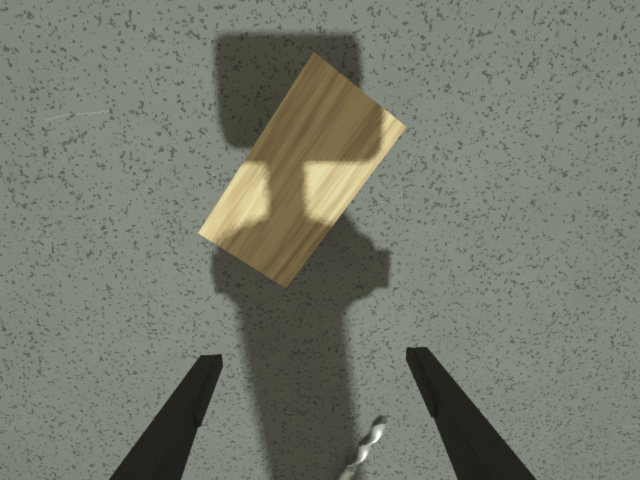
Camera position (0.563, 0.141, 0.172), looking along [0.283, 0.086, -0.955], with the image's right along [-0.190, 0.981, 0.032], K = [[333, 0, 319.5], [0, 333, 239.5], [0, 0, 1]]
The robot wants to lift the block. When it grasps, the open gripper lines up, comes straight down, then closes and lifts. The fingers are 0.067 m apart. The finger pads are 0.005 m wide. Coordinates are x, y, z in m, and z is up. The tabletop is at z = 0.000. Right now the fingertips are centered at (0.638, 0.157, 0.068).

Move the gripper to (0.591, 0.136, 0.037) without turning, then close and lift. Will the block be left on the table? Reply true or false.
false

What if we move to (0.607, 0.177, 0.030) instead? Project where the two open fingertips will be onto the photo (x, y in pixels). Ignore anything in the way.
(296, 255) and (442, 250)

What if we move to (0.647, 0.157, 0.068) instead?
(220, 380) and (399, 373)

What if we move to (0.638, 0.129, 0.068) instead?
(144, 348) and (332, 341)

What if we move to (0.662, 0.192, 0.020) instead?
(306, 348) and (431, 343)

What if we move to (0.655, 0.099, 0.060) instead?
(70, 362) and (244, 356)

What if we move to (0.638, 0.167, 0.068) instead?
(249, 363) and (430, 356)

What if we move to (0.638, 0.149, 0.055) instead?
(210, 335) and (377, 329)

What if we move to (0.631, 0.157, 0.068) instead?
(224, 344) and (410, 337)
